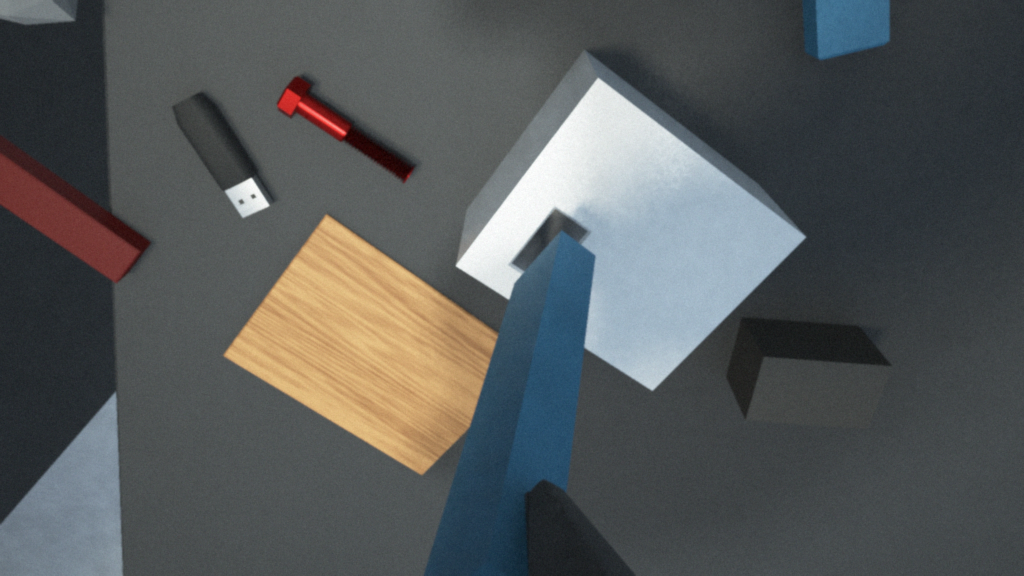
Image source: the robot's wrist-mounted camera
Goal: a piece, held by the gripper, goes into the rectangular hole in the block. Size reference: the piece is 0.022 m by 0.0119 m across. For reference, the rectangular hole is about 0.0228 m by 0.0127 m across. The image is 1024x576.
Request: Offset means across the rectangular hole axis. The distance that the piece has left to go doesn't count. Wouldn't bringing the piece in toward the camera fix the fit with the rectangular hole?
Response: No
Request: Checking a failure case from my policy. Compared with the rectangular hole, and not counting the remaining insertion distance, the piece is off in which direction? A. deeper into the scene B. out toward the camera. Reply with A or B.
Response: B
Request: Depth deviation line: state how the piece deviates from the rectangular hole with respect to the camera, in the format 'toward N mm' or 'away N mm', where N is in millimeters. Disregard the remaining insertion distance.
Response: toward 3.5 mm
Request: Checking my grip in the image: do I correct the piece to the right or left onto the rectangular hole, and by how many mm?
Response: Left, 1.1 mm
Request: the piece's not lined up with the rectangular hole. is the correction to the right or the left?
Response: to the left
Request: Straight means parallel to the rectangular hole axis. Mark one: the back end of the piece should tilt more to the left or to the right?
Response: right
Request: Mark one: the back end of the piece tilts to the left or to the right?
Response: left
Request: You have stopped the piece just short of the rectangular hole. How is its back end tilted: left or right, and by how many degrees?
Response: Left, 9°
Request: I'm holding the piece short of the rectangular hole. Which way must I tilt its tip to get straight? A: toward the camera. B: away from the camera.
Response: B
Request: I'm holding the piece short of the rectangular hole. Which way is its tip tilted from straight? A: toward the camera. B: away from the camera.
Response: A
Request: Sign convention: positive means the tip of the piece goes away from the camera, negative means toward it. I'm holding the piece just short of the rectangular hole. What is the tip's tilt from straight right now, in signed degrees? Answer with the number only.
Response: -3
